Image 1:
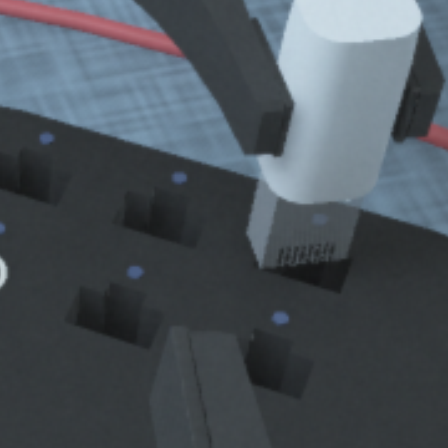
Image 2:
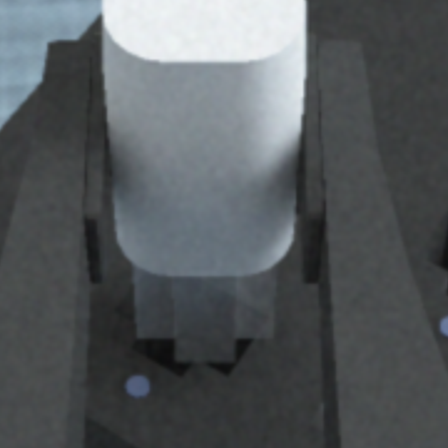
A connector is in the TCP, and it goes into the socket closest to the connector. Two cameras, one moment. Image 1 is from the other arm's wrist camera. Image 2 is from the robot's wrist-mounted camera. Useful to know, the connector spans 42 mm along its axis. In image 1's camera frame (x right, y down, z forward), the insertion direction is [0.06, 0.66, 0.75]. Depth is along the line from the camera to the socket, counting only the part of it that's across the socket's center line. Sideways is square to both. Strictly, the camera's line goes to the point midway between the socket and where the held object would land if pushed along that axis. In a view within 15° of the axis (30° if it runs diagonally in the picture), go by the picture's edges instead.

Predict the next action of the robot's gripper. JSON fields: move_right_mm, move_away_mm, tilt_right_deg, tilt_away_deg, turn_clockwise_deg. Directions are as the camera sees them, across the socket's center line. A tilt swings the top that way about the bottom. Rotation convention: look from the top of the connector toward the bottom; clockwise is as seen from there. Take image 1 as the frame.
{"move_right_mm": 1.4, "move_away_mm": -0.1, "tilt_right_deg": 0, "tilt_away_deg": 0, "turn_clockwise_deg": 32}
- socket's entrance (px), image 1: (302, 262)
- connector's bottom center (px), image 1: (295, 246)
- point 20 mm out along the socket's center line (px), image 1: (330, 159)
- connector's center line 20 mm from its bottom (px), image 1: (322, 142)
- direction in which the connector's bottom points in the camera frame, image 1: [0.06, 0.66, 0.75]
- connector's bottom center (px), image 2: (205, 306)
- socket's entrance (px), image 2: (191, 314)
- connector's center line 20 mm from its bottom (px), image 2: (204, 176)
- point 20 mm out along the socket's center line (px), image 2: (189, 187)
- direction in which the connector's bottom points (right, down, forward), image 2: [0.00, 0.65, 0.76]
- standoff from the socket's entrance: 3 mm
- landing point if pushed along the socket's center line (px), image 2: (205, 321)
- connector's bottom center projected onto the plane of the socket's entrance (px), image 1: (292, 259)
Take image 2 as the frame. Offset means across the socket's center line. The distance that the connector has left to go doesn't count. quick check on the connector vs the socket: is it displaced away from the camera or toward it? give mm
toward the camera, 1 mm
